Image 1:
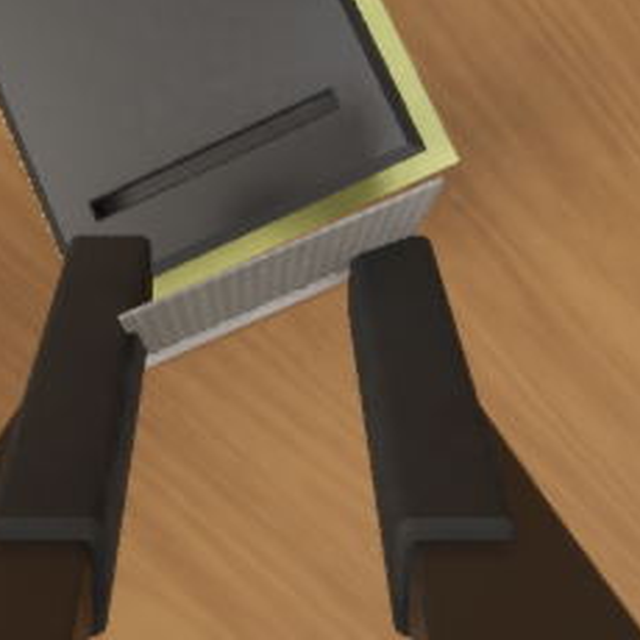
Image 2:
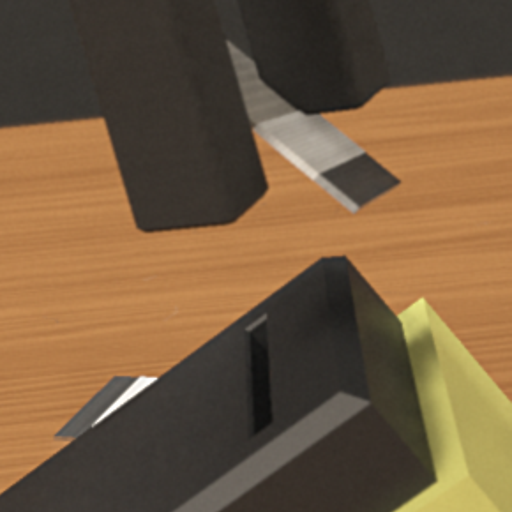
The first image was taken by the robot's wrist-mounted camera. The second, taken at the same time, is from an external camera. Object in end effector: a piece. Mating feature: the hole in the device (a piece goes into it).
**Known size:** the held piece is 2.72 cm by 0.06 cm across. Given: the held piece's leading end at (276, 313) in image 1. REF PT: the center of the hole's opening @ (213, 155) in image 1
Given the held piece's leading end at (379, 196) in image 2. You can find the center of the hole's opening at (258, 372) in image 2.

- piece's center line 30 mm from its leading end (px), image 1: (284, 248)
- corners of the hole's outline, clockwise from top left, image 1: (91, 203), (330, 89), (338, 106), (98, 219)
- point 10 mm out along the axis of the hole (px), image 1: (196, 156)
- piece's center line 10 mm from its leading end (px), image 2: (283, 118)
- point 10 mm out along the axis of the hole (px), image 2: (181, 281)
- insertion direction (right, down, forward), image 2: [0.65, 0.76, 0.02]
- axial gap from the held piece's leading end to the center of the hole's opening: 5.8 mm
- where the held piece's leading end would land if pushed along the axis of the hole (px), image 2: (424, 250)
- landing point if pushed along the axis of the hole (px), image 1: (283, 305)
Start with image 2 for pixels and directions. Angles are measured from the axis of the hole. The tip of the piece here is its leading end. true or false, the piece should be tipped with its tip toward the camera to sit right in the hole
false
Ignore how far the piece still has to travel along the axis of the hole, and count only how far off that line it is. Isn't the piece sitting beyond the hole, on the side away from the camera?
No
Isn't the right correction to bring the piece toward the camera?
No
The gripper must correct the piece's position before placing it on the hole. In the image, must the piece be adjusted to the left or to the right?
To the left
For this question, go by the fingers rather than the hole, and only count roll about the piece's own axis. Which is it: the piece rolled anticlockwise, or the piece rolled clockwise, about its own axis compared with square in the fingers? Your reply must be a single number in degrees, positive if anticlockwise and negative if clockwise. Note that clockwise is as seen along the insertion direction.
+23.2
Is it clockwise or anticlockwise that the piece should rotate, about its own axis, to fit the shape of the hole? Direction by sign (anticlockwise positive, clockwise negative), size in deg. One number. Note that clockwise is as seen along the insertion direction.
+0.5
